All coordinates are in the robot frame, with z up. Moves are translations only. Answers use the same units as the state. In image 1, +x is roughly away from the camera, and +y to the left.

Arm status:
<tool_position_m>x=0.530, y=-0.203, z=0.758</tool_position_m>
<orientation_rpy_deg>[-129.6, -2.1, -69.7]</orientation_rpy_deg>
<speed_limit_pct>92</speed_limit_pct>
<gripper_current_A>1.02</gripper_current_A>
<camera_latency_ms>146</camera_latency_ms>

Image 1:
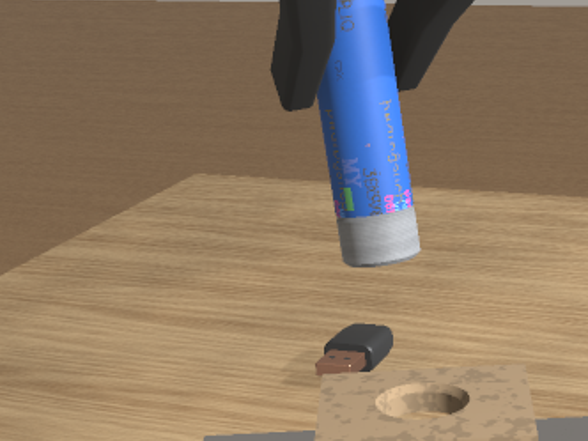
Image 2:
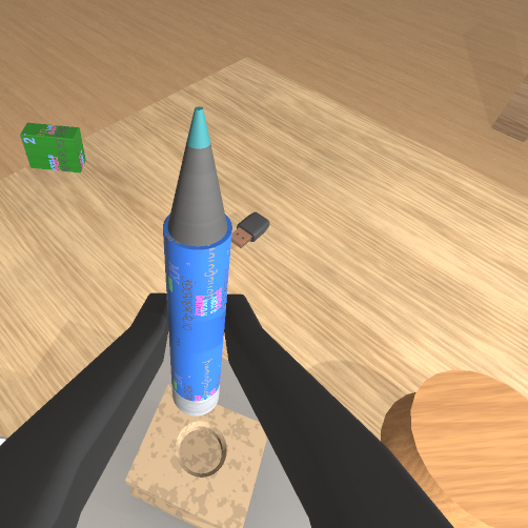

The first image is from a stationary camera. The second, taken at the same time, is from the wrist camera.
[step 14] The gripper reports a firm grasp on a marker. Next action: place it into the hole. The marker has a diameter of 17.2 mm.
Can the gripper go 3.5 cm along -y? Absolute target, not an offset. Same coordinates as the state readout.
x=0.530, y=-0.238, z=0.758
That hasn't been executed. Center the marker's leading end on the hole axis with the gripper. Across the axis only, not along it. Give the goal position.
x=0.521, y=-0.210, z=0.758
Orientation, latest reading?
[-129.6, -2.1, -69.7]
